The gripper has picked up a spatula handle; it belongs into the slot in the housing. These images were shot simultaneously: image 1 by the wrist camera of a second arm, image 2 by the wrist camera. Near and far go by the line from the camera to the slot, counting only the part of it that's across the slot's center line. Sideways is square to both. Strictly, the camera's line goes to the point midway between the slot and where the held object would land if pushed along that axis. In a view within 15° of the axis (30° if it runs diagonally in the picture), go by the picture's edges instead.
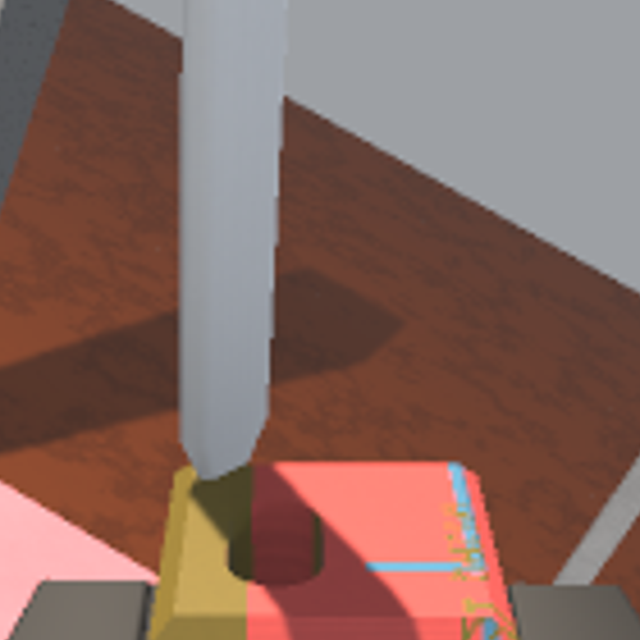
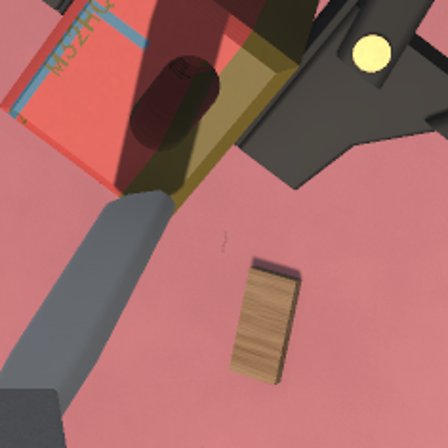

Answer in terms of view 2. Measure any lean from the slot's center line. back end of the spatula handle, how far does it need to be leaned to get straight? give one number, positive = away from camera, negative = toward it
+3°
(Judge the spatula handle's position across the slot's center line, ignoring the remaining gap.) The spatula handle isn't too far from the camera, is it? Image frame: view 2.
Yes, it is.
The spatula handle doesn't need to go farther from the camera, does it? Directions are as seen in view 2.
No, it doesn't.
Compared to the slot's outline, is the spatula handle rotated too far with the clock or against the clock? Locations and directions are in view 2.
with
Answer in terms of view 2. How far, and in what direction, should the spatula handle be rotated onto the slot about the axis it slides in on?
42 degrees counterclockwise
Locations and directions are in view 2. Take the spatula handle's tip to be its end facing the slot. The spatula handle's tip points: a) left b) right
b
